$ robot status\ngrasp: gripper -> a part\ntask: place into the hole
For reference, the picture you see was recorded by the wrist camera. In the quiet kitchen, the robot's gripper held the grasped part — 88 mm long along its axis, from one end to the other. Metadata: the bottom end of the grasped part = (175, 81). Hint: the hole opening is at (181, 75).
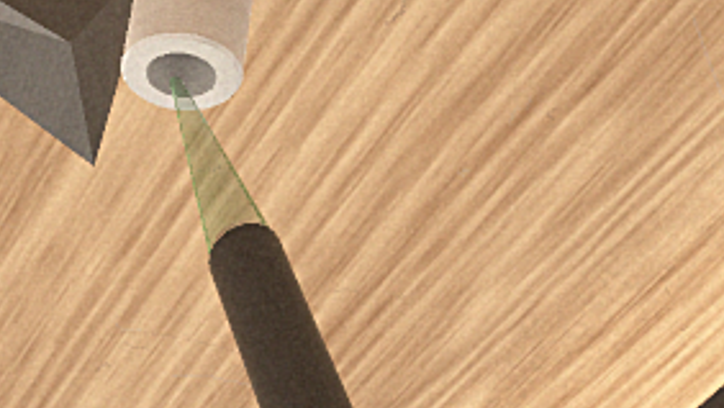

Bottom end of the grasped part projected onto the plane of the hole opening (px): (176, 77)
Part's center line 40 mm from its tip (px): (273, 327)
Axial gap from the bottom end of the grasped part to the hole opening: 0.4 mm
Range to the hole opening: 18.1 cm
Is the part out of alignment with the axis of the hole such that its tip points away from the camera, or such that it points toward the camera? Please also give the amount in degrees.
Away, 26°
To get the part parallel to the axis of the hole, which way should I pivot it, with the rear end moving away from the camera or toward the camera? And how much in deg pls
Away, 26°
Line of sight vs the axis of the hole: 52°
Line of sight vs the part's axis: 30°
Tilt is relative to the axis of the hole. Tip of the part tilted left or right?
Left
